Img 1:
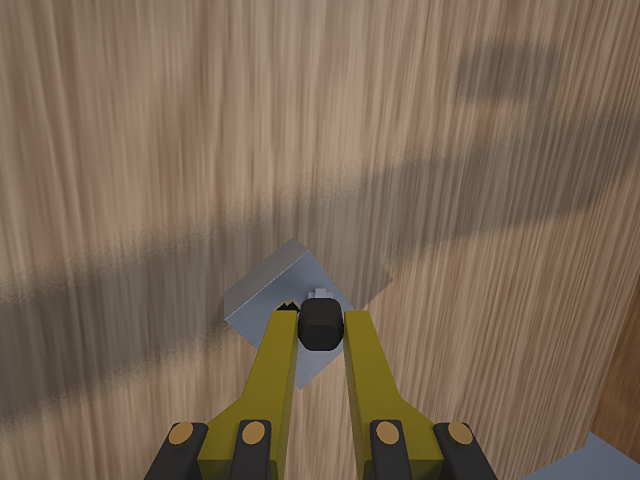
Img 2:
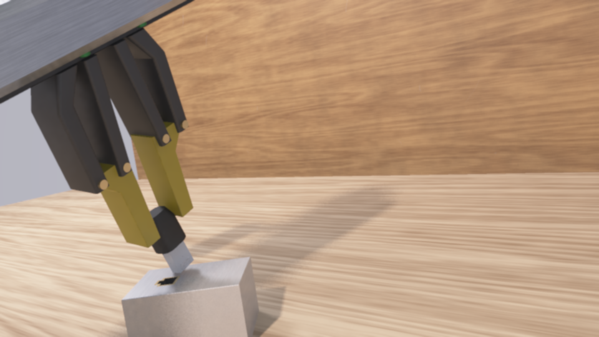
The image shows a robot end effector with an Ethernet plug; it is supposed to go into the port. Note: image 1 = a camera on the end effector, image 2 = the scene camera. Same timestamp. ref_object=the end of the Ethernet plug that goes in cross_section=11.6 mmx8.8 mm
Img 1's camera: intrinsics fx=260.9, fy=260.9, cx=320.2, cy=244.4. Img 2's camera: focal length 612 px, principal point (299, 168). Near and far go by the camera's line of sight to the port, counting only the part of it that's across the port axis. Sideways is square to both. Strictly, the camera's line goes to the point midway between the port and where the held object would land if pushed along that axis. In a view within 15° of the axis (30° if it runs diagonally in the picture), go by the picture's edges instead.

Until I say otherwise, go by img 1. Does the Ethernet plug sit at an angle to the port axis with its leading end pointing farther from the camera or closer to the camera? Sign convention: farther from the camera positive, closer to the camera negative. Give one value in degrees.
12

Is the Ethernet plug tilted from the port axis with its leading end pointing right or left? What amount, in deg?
17° right

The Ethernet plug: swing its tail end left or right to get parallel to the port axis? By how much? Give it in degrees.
17° right

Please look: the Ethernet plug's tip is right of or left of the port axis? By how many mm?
17.5 mm right

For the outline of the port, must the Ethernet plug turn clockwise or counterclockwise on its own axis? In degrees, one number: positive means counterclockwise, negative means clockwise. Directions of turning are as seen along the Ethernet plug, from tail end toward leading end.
36

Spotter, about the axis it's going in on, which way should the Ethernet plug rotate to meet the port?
Counterclockwise

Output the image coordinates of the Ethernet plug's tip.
(320, 298)

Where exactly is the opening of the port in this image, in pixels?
(287, 314)

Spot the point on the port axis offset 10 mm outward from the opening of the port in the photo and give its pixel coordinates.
(292, 324)

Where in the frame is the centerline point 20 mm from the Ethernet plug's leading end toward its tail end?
(320, 317)

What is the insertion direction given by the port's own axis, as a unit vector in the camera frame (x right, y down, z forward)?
[-0.35, -0.21, 0.91]

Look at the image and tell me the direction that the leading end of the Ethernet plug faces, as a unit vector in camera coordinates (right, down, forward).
[0.00, -0.19, 0.98]

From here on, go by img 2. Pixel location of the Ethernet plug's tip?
(183, 266)

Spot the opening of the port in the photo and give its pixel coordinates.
(168, 281)

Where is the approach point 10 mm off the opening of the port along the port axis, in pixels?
(165, 262)

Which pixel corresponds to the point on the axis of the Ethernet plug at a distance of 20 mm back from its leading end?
(167, 237)

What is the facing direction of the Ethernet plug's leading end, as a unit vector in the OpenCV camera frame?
[0.37, 0.85, 0.37]

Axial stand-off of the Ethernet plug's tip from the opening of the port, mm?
2.2 mm

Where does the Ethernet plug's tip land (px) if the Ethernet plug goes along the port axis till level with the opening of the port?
(184, 270)

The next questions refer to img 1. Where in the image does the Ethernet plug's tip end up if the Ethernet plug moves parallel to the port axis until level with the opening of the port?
(319, 297)

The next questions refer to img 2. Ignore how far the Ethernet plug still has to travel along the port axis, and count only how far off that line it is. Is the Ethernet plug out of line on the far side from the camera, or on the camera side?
On the far side from the camera, 15.3 mm.

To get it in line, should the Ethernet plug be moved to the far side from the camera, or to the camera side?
To the camera side, 15.3 mm.
